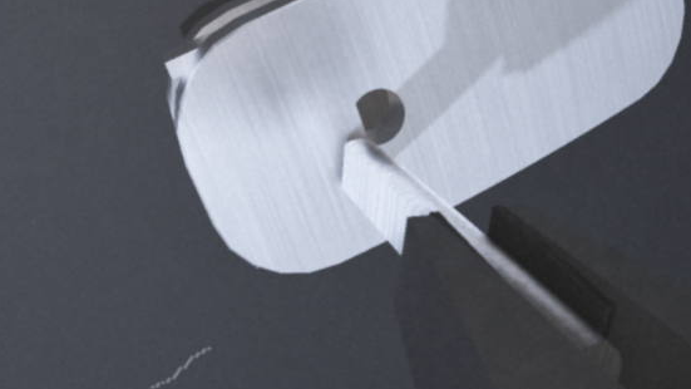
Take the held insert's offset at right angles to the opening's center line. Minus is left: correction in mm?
3.4 mm
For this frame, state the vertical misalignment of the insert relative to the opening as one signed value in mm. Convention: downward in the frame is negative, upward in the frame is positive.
-7.5 mm
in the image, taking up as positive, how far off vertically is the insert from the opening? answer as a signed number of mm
-7.5 mm
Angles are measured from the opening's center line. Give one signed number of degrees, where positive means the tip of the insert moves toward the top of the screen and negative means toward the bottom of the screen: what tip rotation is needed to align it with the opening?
2.1
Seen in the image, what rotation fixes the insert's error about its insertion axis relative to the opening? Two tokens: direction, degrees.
anticlockwise 23.8
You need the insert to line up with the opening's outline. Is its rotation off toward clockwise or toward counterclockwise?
It's off toward clockwise.
